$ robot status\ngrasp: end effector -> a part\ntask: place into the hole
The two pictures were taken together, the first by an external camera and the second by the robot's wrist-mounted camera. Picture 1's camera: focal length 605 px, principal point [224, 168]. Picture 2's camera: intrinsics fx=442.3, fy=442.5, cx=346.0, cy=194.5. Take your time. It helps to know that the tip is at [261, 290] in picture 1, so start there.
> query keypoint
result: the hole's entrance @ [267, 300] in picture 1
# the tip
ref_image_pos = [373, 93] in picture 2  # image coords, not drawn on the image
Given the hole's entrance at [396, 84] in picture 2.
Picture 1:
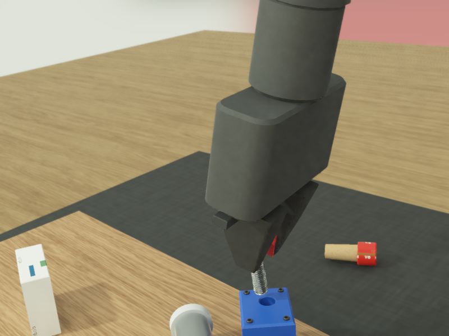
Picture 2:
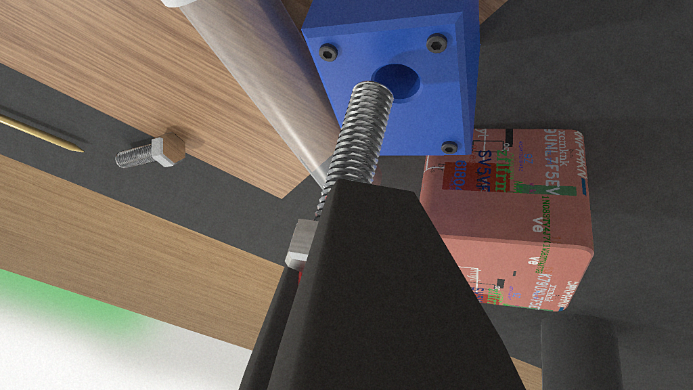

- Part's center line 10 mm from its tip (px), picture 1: [259, 280]
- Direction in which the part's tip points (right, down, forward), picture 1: [0.15, 0.86, 0.49]
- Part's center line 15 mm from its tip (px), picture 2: [358, 148]
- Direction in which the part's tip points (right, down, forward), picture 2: [0.25, -0.89, 0.38]
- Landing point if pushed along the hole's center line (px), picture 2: [378, 74]
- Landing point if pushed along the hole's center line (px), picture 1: [261, 298]
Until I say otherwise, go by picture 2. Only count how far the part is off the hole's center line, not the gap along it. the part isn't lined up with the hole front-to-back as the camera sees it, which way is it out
forward, toward the camera
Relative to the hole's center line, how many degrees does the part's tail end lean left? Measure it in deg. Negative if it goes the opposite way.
2
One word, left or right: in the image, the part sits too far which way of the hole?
left
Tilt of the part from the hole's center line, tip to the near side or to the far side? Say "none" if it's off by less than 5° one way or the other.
Near side
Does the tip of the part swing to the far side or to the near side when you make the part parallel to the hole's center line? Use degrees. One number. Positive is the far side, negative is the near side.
9
